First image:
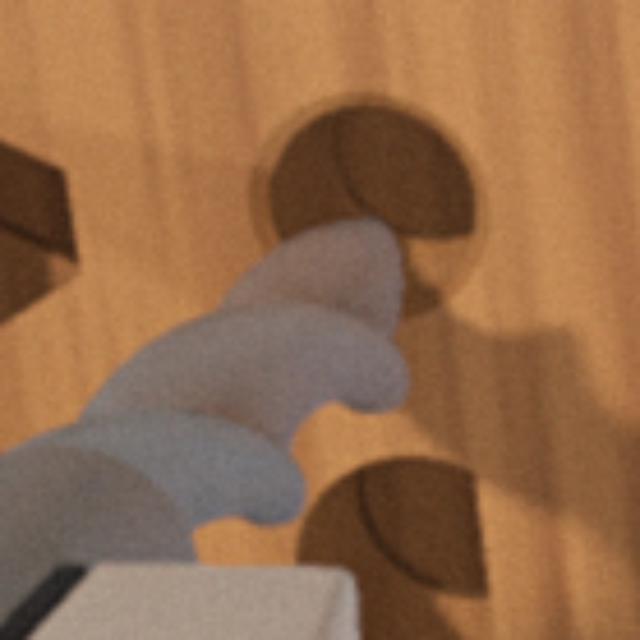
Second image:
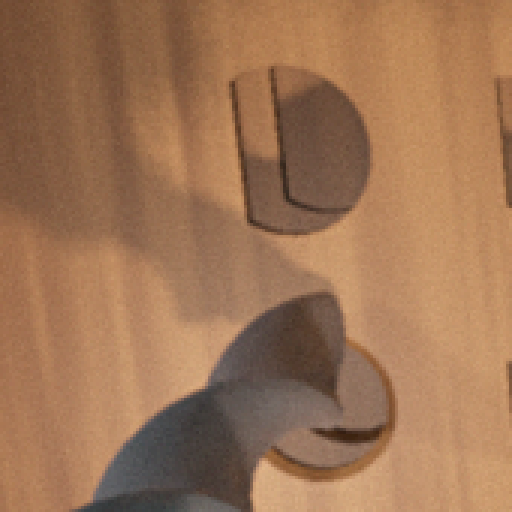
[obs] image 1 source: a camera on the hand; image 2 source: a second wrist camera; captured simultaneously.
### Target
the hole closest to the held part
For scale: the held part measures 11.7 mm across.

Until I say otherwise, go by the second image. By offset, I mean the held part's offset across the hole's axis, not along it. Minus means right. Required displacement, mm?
0.9 mm

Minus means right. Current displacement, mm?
-0.9 mm

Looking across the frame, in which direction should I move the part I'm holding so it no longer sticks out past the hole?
To the left.

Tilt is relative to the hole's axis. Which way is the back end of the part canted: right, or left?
It's canted left.

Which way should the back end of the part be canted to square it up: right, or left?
It should be canted right.

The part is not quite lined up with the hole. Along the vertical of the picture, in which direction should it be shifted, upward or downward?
Downward

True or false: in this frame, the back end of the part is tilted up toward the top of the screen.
False

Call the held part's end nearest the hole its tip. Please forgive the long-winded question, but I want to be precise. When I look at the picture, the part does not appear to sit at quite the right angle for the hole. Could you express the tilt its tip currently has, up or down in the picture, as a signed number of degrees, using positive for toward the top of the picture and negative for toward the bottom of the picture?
+5°

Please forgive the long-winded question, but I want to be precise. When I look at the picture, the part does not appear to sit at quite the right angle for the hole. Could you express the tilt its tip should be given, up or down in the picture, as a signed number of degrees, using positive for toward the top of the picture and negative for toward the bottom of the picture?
-5°
